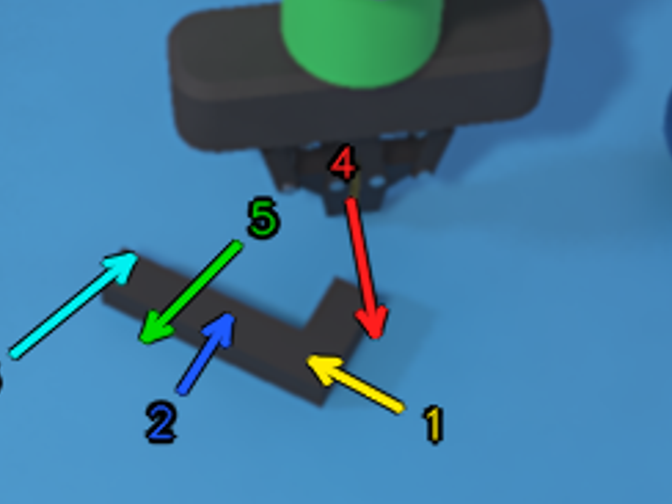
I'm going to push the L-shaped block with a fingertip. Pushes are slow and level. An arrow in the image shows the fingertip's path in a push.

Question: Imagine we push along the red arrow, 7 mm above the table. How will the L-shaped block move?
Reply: It slides, and turns clockwise by about 30° (seen from above).
